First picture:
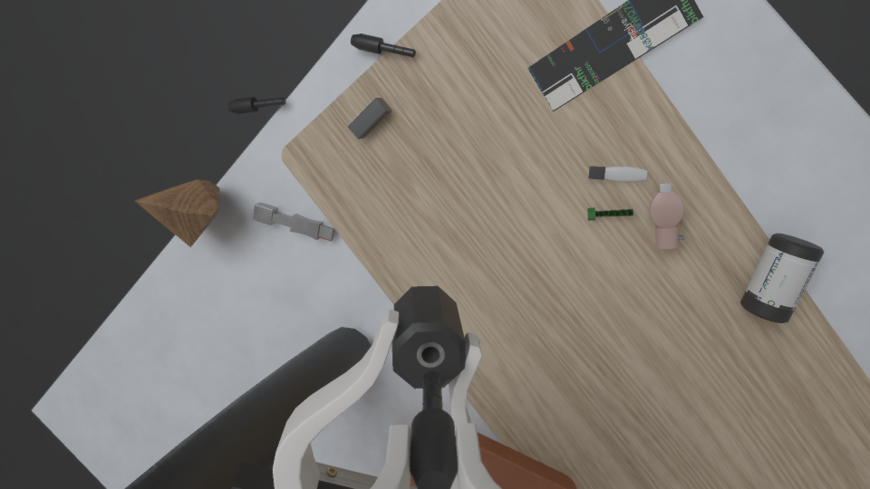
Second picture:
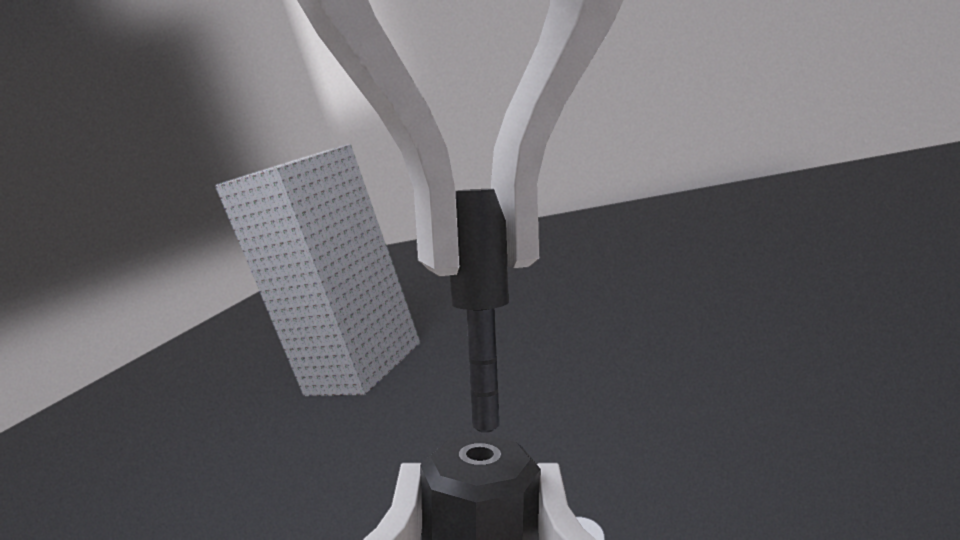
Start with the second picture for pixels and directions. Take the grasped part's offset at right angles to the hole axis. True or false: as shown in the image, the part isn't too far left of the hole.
True
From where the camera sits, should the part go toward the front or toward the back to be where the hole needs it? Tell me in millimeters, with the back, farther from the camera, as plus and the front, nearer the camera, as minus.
+4.0 mm
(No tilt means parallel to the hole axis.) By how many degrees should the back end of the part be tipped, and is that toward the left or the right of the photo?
3°, toward the right.
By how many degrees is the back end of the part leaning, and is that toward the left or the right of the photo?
3°, toward the left.
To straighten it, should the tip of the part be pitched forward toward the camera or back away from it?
The tip should be pitched back away from the camera.
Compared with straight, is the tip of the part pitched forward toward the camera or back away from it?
The tip is pitched forward toward the camera.
